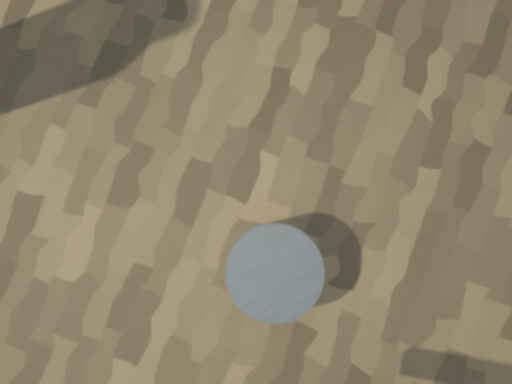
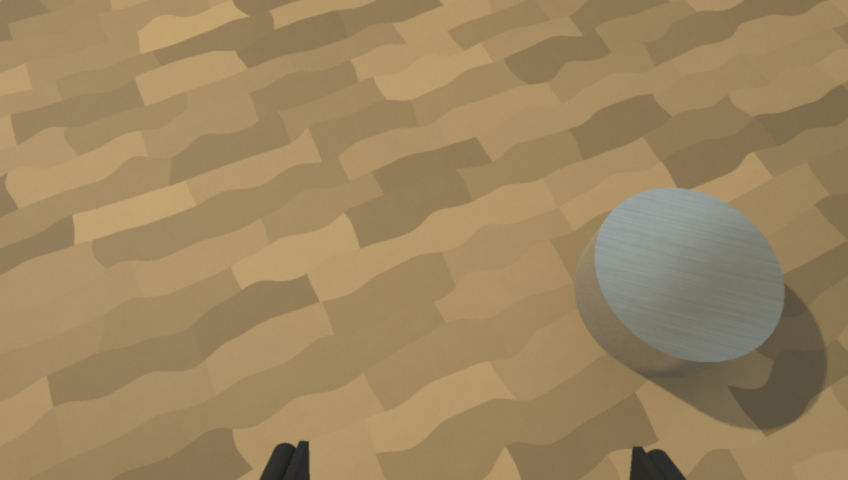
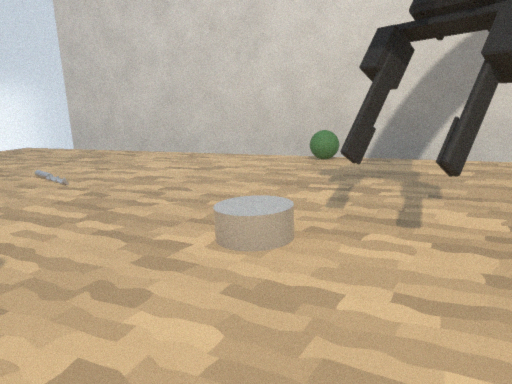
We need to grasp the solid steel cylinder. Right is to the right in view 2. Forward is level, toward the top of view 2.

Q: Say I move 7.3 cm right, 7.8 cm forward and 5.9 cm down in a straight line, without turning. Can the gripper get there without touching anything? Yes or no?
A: No
